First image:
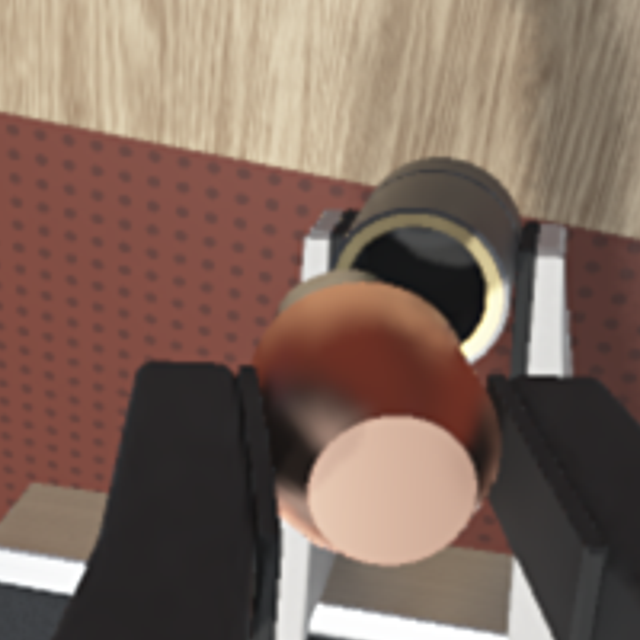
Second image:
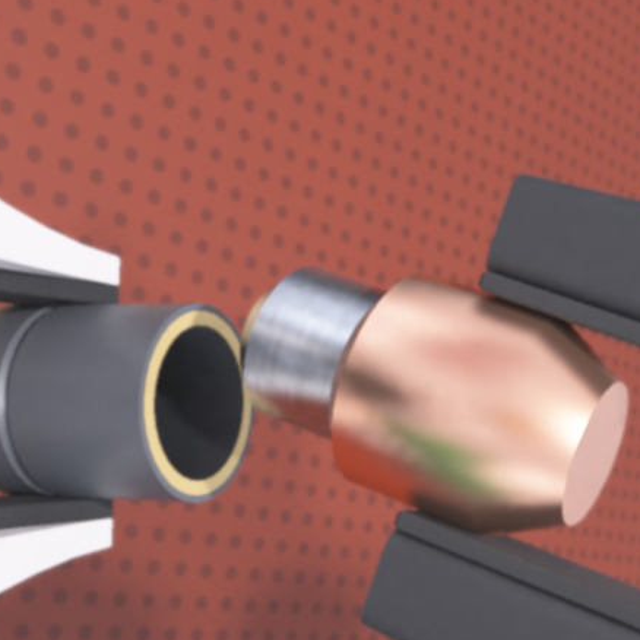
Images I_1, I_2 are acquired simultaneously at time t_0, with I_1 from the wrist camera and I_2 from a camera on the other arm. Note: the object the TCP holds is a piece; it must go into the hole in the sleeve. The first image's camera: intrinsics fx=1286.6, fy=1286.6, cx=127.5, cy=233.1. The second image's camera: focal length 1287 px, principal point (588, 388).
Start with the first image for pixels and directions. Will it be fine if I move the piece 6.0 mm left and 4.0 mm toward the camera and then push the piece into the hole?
No. That move goes the wrong way. Swing the piece's tail end 17.0° left and 6.6° away from the camera, pivoting on its tip. Move the piece 6.0 mm right and 4.0 mm toward the camera. Then slide it straight in.
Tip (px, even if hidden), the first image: (338, 328)
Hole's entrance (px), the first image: (416, 292)
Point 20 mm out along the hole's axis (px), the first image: (387, 361)
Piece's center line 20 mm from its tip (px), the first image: (365, 410)
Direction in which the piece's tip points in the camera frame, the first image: [0.03, -0.31, 0.95]
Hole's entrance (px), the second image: (201, 402)
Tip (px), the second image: (273, 333)
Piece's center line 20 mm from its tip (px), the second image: (449, 399)
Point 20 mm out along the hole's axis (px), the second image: (379, 406)
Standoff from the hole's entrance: 9.1 mm
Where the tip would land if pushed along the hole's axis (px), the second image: (193, 333)
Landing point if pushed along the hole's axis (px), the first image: (354, 300)
